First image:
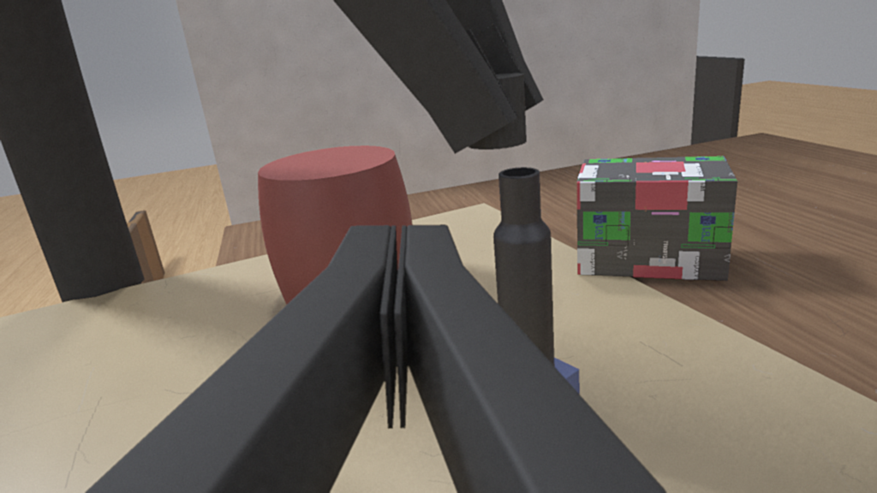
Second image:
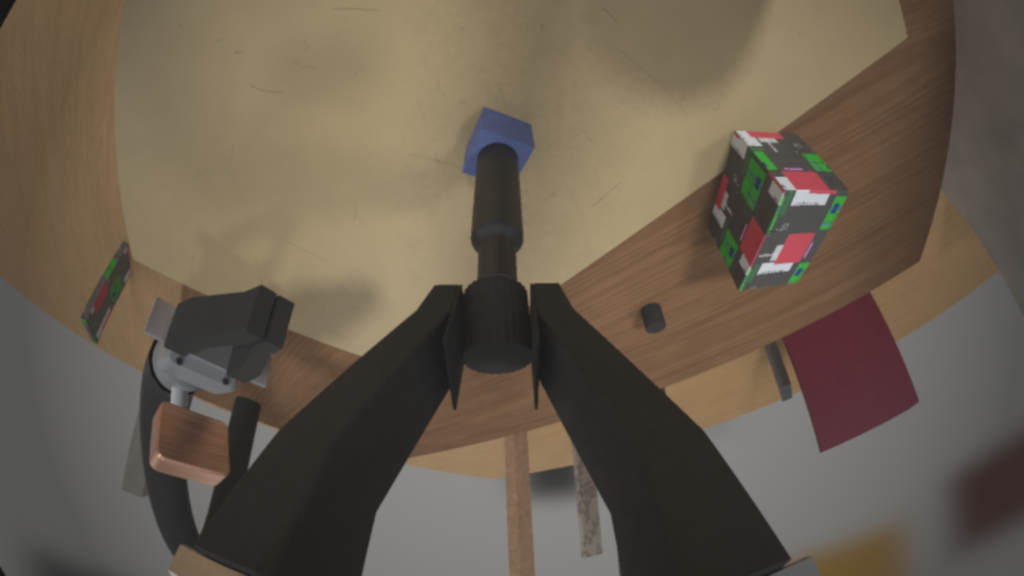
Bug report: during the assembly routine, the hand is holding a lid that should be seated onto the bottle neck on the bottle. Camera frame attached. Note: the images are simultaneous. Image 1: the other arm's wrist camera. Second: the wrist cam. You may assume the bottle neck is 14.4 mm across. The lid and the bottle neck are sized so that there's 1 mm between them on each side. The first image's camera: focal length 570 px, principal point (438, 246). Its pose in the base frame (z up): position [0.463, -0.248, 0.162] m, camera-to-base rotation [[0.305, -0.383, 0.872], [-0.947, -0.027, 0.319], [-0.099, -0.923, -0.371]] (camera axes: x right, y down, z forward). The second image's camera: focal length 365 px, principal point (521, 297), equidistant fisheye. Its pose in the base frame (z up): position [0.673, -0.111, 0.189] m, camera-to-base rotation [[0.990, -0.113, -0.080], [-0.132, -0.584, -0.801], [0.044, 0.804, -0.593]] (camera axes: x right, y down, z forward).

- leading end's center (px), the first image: (496, 143)
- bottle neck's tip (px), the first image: (518, 172)
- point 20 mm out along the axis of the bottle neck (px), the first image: (516, 114)
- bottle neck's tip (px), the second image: (497, 285)
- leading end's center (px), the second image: (495, 296)
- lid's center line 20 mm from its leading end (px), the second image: (497, 351)
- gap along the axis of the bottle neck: 10.1 mm
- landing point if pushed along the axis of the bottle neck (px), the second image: (495, 272)
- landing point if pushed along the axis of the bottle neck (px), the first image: (498, 171)
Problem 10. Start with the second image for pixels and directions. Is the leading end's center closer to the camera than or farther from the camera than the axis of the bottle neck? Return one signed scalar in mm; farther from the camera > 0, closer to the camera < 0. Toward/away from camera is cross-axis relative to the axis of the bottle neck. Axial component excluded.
-7.4
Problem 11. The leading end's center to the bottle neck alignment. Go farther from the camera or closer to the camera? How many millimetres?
farther, 7.4 mm
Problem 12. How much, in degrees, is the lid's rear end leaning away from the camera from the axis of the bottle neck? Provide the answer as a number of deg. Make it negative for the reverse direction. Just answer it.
-0.8
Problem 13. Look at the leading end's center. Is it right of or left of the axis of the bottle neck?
left
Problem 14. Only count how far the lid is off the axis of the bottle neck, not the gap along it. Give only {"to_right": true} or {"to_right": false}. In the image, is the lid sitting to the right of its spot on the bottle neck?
{"to_right": false}
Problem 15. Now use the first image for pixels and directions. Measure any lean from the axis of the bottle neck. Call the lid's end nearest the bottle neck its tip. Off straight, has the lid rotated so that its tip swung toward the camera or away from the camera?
Toward the camera
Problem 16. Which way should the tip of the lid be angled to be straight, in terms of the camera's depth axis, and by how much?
Away from the camera, 1.7°
